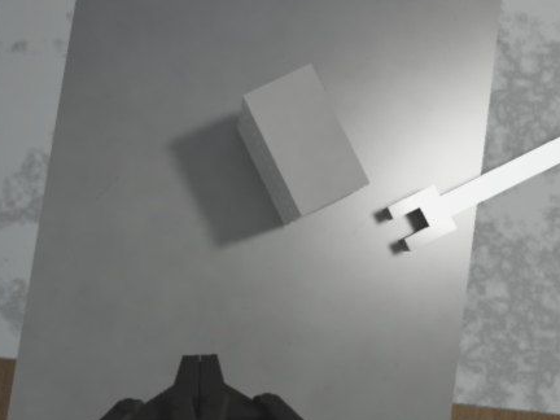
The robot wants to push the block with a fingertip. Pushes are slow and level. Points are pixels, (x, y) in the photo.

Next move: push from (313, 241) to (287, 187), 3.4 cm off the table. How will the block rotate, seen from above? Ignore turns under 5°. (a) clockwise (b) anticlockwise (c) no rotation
a
